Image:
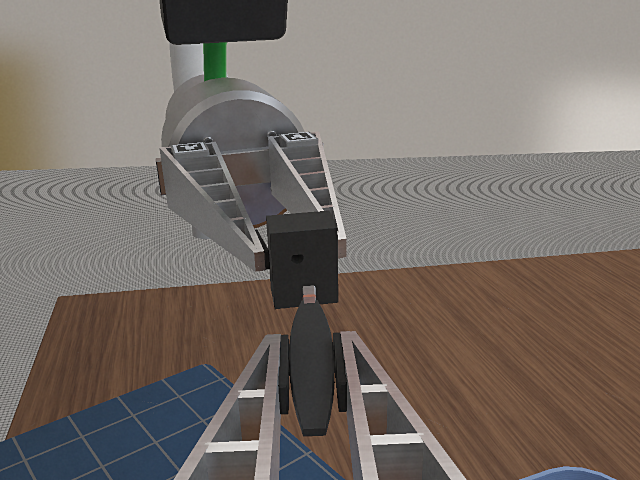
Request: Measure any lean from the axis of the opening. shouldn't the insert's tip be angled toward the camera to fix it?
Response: yes
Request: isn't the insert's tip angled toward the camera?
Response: no
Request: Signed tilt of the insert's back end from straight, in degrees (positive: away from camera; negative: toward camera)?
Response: -3.9°
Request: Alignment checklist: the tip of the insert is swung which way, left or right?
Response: right
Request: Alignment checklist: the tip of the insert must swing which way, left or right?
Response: left
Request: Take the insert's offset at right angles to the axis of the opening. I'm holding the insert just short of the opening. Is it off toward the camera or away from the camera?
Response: It's off toward the camera.
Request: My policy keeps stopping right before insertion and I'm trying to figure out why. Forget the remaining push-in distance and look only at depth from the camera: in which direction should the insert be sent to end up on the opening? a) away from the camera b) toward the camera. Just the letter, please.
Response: a
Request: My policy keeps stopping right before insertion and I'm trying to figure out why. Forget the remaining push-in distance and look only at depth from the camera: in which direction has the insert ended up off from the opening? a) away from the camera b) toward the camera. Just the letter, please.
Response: b
